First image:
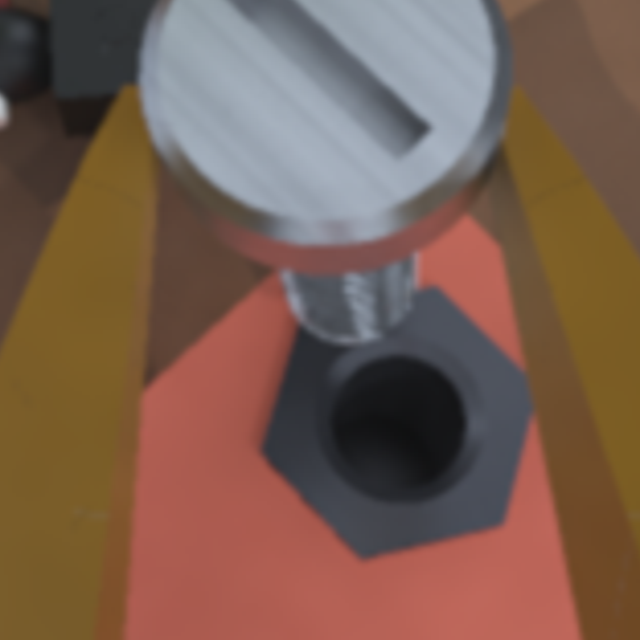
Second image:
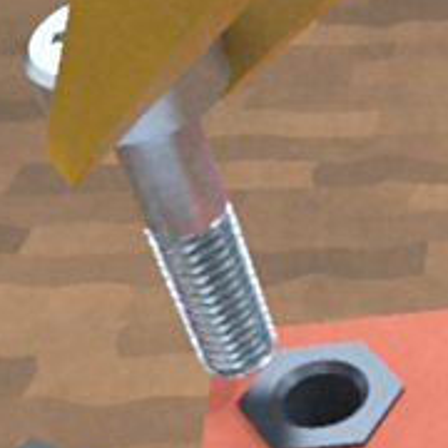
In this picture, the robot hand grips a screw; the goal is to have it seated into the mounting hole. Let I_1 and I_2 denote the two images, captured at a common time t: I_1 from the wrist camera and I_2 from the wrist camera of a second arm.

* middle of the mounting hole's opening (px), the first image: (400, 418)
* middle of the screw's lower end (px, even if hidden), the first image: (349, 280)
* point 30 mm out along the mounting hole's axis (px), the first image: (423, 368)
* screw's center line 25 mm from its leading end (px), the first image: (343, 223)
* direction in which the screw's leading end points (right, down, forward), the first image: [0.08, 0.31, 0.95]
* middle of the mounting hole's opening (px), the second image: (320, 393)
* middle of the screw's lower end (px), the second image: (240, 352)
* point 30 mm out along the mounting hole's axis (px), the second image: (295, 279)
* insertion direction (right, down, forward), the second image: [0.07, 0.72, 0.69]
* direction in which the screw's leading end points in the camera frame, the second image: [0.11, 0.67, 0.73]
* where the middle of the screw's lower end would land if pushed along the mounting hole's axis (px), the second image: (248, 381)
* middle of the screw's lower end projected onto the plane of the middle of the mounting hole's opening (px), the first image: (346, 296)
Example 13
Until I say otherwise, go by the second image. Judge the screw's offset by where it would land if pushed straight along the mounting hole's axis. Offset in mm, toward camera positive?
-8.8 mm
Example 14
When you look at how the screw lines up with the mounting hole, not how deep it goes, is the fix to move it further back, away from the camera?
No
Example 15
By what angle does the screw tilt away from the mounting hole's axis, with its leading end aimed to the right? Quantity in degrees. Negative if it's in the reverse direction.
+4
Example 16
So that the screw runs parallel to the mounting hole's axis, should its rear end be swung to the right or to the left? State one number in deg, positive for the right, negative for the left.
+4
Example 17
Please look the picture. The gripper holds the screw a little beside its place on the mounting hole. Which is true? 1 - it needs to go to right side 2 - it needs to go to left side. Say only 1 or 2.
1
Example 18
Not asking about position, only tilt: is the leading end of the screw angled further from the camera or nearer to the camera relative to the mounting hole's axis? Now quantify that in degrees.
3° further
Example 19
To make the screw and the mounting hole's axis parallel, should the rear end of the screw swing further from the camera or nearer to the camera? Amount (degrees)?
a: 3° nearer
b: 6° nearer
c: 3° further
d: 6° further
c
